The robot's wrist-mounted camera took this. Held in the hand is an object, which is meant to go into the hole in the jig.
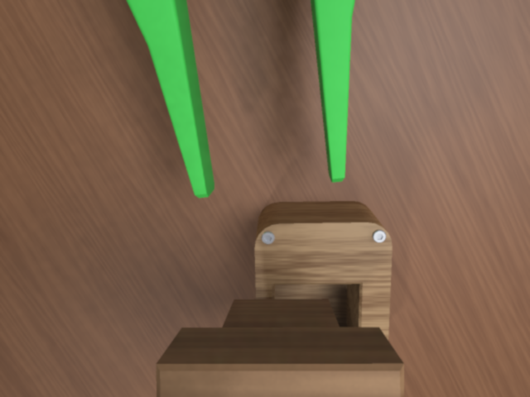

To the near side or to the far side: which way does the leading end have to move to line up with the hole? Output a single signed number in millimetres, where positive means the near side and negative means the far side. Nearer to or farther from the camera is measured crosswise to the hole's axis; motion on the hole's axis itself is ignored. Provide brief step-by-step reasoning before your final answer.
Leading end at [281, 344], hole at [316, 324]
Gap along the axis ≈ 25.5 mm
Pushed straight in, it lands at [280, 312]
Its miss has a component of 15.3 px to the near side
Scale that way ≈ 2.21 px/mm
Offset = 15.3 / 2.21 = 6.9 mm
So: -6.9
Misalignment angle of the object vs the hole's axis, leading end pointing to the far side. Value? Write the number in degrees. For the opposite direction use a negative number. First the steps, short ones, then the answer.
If it were straight, the object would be seen about 30° from end-on
It's seen about 18° from end-on
Its rear end leans 30 - 18 = 12° to the near side, so its leading end points to the far side
So: 12
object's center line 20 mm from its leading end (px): [281, 365]
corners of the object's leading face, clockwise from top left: [237, 301], [324, 301], [325, 387], [239, 387]
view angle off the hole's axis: 28°
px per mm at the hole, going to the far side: 2.2
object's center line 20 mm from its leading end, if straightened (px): [282, 376]
